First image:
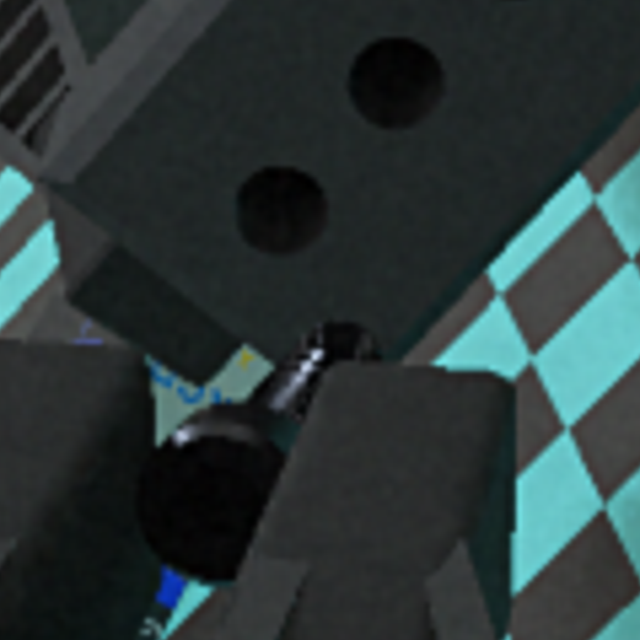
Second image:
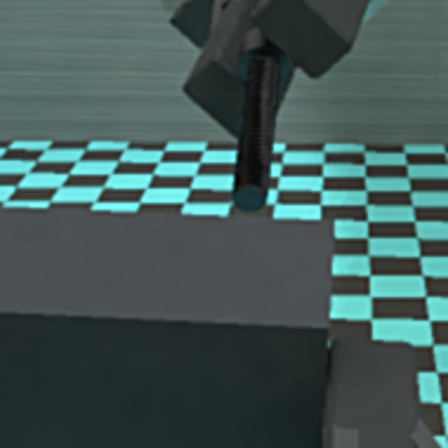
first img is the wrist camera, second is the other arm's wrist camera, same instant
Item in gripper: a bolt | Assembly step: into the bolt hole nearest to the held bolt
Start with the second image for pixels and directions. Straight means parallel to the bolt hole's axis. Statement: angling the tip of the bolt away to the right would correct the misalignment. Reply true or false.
false
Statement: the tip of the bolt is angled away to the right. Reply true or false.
true
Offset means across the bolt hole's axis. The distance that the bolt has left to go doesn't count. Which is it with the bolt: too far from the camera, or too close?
Too far from the camera, 3.0 mm.
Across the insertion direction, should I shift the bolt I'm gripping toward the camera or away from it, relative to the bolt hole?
I should shift it toward the camera.
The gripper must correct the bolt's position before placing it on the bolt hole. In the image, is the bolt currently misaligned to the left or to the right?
To the left
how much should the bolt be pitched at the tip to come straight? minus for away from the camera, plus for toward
+13°
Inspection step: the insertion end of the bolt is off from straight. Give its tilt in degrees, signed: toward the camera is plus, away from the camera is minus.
-13°
